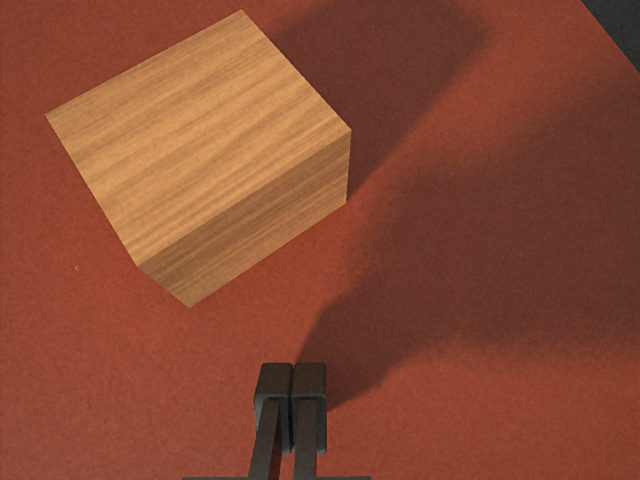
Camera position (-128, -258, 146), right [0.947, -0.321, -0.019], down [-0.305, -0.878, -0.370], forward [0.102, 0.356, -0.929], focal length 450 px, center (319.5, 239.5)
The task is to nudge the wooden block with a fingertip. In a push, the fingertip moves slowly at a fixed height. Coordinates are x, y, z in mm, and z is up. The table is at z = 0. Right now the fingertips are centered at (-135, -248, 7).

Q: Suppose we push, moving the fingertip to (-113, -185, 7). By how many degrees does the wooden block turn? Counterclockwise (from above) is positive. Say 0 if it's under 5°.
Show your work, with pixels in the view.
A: The push goes from (294, 390) to (301, 188).
In the view, it goes mostly up.
The center of mass is at (214, 164). Projected to the push's height, it's at (224, 187).
The push's line passes right of the center of mass.
Pushing up, right of the center of mass, turns it counterclockwise.
Answer: 27
